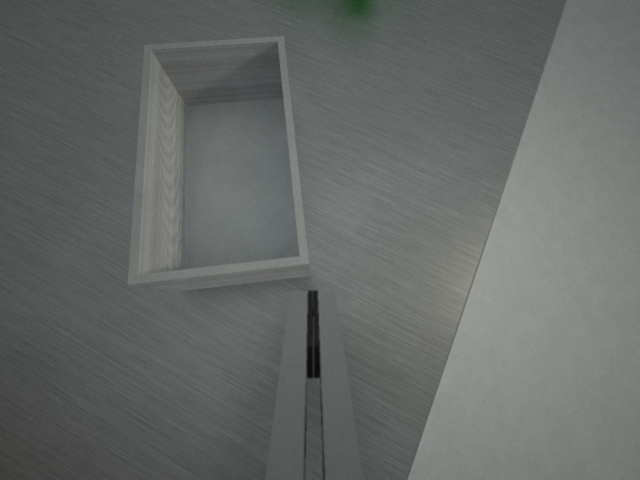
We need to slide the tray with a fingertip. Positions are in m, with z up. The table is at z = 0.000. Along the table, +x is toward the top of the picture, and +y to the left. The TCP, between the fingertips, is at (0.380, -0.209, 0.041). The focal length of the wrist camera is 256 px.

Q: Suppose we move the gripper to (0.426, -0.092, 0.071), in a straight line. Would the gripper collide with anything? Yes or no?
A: No

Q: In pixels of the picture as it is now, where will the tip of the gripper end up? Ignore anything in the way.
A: (3, 178)

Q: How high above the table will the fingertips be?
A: 0.071 m

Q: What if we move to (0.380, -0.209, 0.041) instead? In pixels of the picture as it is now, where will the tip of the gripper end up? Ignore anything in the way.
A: (312, 303)

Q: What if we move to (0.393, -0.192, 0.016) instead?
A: (281, 280)
